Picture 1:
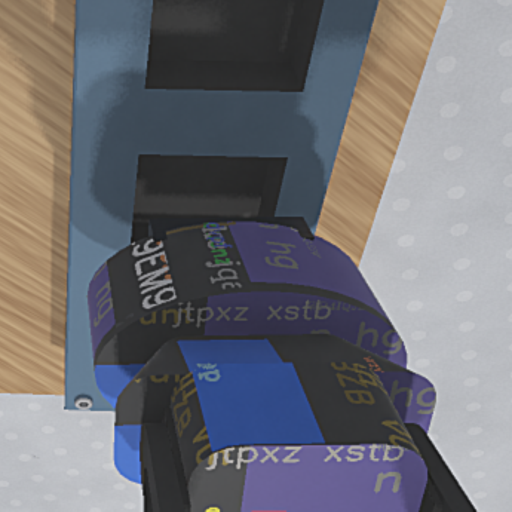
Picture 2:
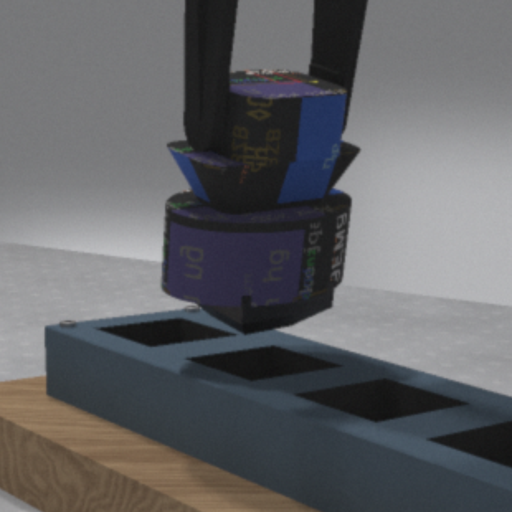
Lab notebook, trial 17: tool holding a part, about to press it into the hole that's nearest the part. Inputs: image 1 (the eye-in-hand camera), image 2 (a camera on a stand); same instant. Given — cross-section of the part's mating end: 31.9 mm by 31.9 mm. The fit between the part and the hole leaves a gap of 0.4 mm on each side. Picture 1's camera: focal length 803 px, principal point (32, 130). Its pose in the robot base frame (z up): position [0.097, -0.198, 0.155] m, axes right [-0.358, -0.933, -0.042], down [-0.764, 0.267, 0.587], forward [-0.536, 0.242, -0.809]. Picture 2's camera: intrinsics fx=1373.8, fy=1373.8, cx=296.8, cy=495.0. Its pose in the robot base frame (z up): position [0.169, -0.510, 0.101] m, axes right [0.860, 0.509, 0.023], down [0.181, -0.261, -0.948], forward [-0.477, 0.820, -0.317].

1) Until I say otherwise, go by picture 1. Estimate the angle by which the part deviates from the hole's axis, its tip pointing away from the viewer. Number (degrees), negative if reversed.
9
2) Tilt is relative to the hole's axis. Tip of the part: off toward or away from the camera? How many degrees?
Away, 9°
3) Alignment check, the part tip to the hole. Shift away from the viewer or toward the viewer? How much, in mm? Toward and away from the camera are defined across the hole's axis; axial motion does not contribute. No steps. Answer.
4.9 mm toward
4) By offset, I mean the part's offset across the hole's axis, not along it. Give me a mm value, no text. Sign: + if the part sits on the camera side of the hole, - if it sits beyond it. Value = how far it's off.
-4.9
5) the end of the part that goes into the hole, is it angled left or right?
left
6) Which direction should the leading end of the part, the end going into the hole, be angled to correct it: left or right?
right
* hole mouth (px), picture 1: (204, 211)
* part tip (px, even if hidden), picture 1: (212, 260)
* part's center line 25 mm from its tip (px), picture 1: (238, 334)
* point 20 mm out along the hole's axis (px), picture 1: (216, 274)
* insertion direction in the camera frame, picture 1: [0.04, -0.59, 0.81]
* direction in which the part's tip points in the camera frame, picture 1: [0.00, -0.44, 0.90]
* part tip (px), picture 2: (250, 320)
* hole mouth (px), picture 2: (263, 362)
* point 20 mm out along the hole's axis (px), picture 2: (264, 292)
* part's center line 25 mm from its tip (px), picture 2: (258, 235)
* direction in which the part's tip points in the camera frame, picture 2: [-0.10, 0.88, 0.46]
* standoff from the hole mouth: 11.2 mm
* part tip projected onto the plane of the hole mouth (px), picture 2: (250, 359)
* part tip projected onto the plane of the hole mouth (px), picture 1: (206, 226)
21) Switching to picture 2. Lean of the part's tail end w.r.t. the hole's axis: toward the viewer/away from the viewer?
toward
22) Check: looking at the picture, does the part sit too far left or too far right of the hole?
Too far left
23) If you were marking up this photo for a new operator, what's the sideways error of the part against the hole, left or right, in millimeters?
Left, 3.7 mm
